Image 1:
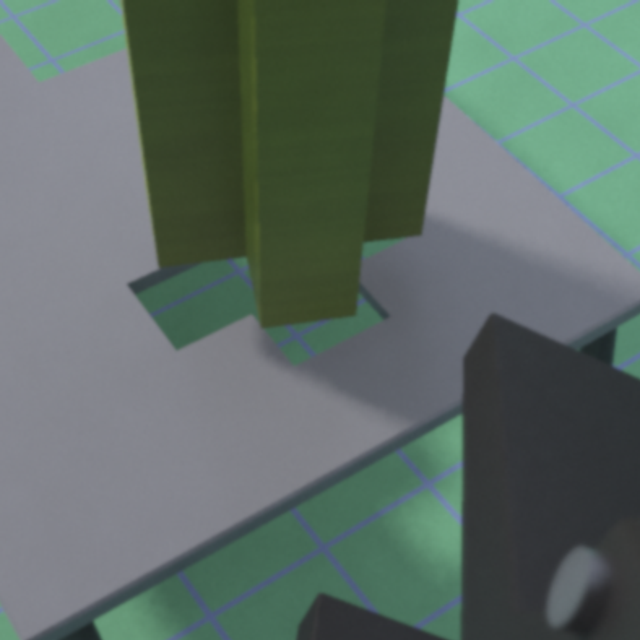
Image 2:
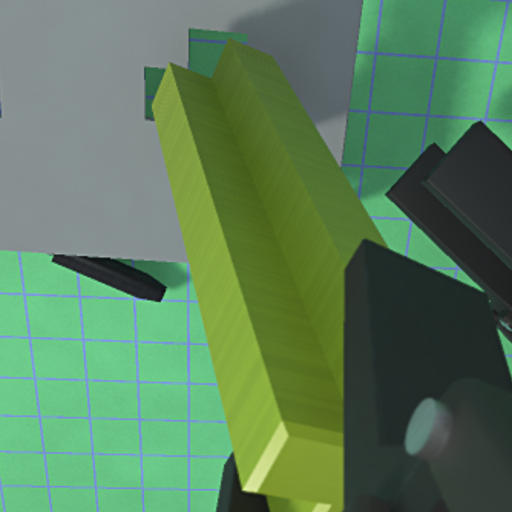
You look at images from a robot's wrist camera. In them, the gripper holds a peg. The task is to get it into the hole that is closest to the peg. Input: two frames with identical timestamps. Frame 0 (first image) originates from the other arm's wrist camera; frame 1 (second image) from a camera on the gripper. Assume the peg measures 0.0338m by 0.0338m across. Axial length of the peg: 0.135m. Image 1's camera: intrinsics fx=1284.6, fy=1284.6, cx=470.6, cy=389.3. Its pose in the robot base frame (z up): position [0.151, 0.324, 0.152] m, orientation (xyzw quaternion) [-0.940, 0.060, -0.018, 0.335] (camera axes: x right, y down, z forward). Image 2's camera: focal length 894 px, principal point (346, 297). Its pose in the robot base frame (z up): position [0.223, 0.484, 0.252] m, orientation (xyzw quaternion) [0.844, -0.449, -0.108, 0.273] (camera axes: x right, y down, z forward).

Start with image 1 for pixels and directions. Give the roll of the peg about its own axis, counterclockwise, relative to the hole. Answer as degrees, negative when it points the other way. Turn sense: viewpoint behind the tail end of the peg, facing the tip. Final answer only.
-20.7
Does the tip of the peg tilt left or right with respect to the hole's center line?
left
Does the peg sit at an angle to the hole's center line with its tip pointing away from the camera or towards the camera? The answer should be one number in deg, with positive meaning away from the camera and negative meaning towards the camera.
10.0
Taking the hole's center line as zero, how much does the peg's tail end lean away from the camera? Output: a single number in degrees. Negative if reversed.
-10.0
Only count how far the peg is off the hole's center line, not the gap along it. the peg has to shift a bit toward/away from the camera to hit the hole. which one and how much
away, 1.4 mm
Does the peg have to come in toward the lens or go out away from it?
out
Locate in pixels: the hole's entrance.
(272, 258)
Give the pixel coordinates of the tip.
(284, 220)
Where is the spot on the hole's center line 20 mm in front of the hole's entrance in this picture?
(252, 143)
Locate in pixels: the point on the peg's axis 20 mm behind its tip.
(285, 114)
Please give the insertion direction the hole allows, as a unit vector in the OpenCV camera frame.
[0.01, 0.63, 0.78]
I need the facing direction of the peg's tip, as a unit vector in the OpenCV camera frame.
[-0.13, 0.50, 0.85]
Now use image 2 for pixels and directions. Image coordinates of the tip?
(223, 106)
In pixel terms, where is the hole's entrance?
(215, 100)
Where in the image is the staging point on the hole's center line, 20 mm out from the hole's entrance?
(210, 131)
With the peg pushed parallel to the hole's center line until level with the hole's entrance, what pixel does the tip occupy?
(224, 94)
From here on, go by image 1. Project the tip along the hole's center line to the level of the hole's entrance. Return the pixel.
(291, 263)
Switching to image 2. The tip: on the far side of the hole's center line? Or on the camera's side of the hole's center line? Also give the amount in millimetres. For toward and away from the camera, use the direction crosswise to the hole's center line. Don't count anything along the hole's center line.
1.9 mm to the camera's side
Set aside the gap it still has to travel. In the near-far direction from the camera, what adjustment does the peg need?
Move it farther from the camera.
